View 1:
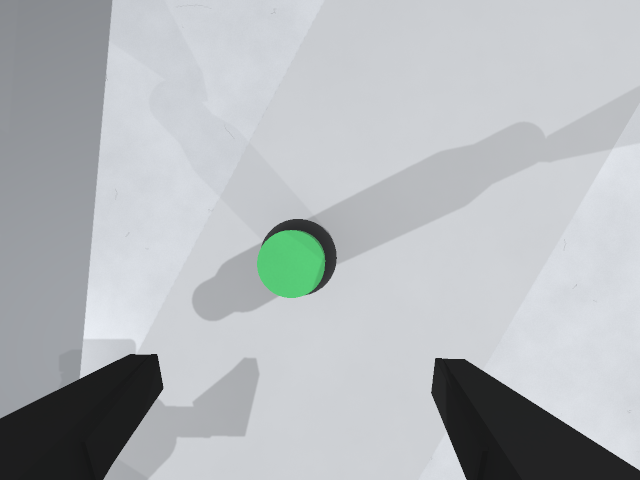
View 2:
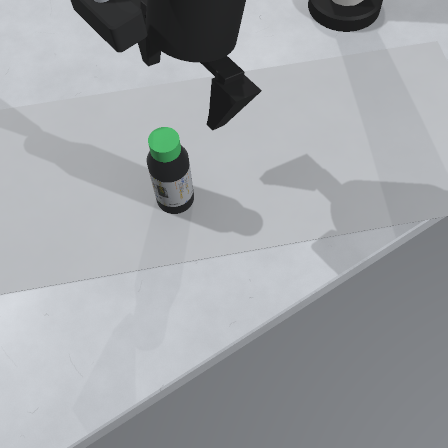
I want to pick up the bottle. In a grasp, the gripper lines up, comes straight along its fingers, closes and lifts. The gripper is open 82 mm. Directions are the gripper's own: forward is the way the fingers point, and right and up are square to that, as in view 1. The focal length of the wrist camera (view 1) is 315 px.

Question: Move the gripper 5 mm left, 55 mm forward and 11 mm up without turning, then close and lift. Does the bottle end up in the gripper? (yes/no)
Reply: yes

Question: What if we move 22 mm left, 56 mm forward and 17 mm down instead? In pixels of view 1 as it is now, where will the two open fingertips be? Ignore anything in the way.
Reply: [180, 320] and [347, 322]

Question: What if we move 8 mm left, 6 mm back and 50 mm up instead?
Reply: [85, 213] and [429, 214]
